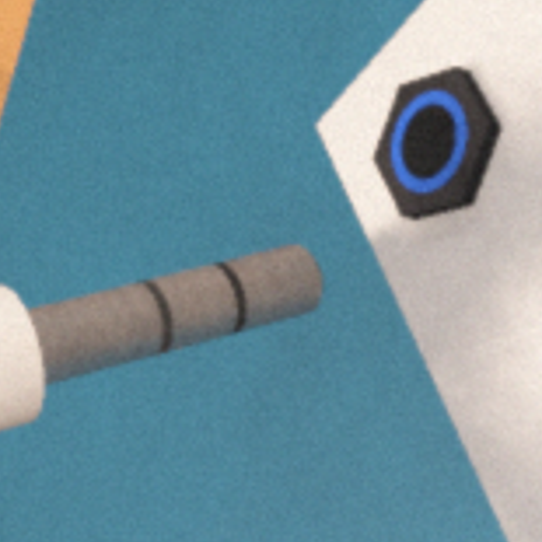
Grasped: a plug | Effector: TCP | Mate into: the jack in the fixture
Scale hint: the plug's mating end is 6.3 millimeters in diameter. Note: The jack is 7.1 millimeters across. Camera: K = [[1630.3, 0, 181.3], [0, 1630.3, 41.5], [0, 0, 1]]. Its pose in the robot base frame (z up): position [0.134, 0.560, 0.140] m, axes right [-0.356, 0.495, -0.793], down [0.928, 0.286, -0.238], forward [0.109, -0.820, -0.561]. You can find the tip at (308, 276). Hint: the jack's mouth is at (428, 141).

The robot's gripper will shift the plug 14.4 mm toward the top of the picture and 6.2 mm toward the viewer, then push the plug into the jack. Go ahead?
No. Tilt the plug's back end 22° toward the top of the picture and 3° toward the viewer, pivoting on its tip. Then make that move, and push it straight in.
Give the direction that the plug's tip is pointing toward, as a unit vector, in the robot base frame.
[-0.37, -0.04, -0.93]
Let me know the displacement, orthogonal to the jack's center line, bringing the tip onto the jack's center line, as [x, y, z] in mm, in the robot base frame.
[-15.4, 2.9, 0.0]
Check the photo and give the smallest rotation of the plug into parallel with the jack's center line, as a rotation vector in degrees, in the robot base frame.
[2, -22, 0]
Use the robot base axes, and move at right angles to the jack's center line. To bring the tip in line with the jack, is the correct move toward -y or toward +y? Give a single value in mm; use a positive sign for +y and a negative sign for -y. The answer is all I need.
2.9
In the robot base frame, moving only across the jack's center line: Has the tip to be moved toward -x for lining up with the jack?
Yes
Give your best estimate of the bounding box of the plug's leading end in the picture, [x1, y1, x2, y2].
[294, 252, 323, 300]
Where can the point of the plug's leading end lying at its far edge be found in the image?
(294, 271)
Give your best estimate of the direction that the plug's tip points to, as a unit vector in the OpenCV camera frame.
[0.85, -0.14, 0.51]
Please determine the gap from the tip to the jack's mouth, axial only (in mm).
4.7 mm
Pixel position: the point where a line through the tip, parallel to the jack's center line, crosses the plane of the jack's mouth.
(347, 284)
